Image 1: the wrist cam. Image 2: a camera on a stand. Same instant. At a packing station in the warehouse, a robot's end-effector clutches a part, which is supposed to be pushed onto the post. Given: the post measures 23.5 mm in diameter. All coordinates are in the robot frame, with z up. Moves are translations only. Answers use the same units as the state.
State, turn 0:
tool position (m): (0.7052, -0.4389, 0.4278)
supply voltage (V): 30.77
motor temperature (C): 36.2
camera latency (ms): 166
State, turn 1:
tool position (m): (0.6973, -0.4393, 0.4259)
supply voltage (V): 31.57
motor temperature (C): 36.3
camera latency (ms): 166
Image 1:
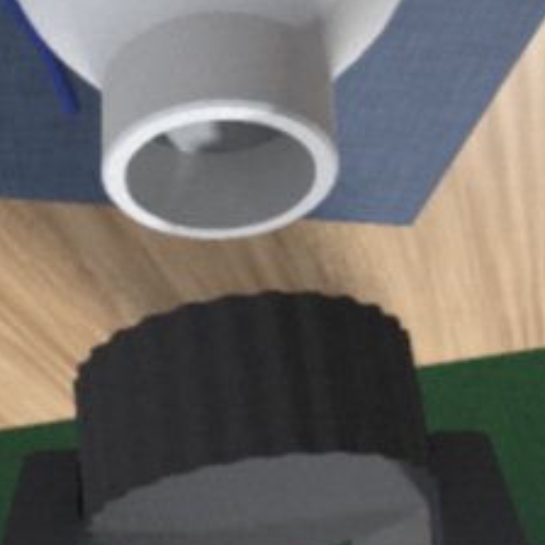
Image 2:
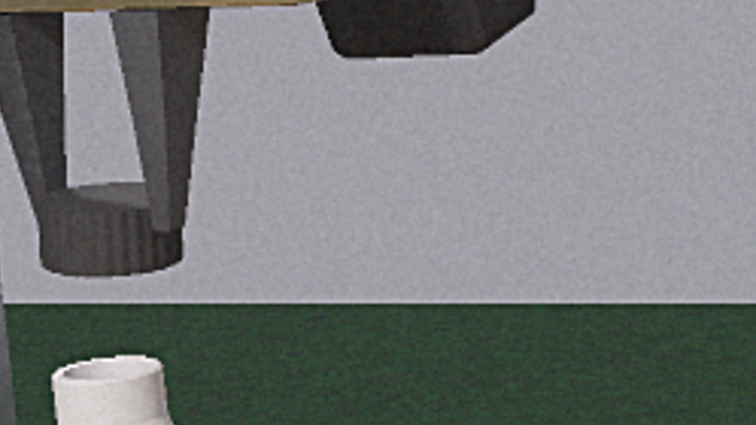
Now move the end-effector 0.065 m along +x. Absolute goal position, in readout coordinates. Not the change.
(0.7623, -0.4393, 0.4259)

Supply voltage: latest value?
31.57 V
